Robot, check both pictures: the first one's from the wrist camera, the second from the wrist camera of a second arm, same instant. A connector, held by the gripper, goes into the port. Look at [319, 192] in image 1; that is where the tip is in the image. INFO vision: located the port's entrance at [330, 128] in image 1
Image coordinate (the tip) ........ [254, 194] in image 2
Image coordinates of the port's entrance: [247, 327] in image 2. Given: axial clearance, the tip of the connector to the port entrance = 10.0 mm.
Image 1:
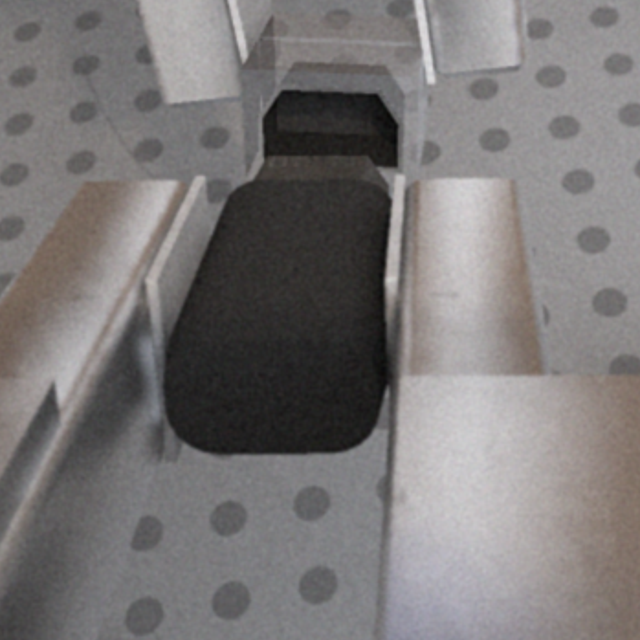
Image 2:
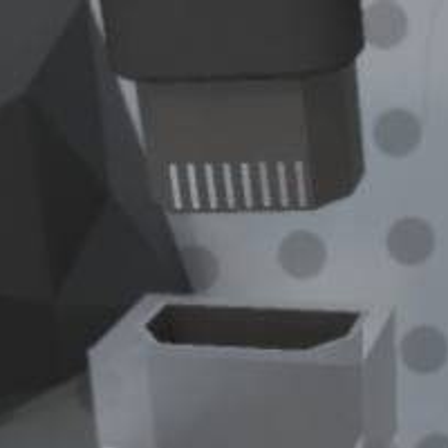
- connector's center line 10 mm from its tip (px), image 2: [240, 70]
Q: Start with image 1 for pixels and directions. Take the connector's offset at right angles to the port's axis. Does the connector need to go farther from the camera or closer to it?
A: Closer to the camera, by 4.1 mm.
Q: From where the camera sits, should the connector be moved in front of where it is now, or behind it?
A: in front
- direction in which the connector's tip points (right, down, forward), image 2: [0.06, 0.87, 0.49]
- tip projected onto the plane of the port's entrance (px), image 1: [330, 159]
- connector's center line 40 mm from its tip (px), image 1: [280, 358]
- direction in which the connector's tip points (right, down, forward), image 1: [-0.01, -0.40, 0.91]
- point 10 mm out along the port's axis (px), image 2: [240, 208]
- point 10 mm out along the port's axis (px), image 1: [319, 160]
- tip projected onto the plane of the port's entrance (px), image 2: [261, 311]
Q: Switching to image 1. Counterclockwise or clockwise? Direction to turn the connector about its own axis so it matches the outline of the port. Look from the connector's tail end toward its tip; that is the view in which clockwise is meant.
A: clockwise
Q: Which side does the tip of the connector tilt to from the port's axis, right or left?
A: left
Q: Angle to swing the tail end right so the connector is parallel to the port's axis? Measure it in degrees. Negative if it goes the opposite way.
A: -1.8
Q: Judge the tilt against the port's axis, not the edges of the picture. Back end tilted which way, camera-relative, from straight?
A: Toward the camera.
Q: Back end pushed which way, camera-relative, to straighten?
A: Away from the camera.
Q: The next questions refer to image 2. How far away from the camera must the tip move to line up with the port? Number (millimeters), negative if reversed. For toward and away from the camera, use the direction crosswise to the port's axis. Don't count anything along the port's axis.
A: -4.1
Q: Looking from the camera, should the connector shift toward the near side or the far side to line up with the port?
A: Near side
